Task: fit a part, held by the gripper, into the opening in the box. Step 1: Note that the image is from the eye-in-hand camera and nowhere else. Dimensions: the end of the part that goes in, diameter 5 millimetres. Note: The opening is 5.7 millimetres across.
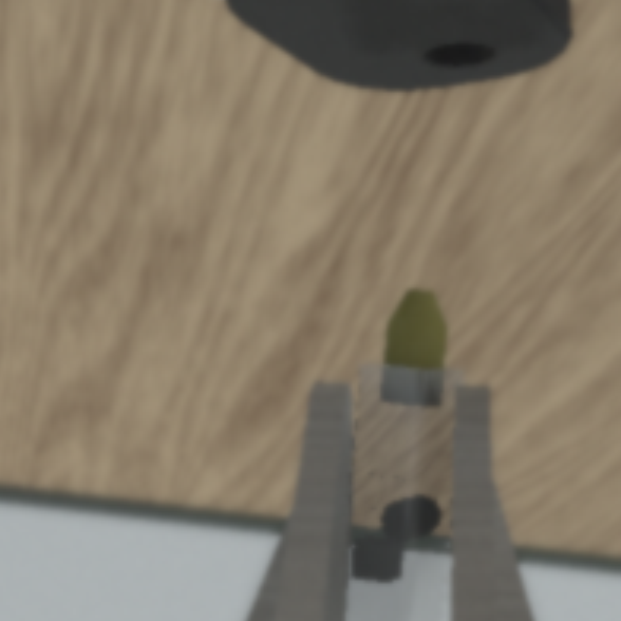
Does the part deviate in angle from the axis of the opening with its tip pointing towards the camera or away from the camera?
towards

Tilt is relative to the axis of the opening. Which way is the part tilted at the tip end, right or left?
Right

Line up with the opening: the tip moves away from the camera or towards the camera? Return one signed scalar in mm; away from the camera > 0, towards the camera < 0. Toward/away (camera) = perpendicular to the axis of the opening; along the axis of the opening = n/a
-3

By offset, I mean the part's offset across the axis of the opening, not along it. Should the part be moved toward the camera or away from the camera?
toward the camera

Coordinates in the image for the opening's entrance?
(460, 56)

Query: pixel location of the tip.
(420, 289)

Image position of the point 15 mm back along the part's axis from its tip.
(404, 475)

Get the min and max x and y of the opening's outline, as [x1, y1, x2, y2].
[425, 44, 496, 68]

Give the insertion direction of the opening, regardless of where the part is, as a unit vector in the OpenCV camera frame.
[-0.04, -0.99, 0.16]

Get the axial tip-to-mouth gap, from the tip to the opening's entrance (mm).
18

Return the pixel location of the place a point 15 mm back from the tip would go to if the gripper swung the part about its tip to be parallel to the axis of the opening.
(427, 476)

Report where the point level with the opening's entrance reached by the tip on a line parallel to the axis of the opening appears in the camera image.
(412, 70)
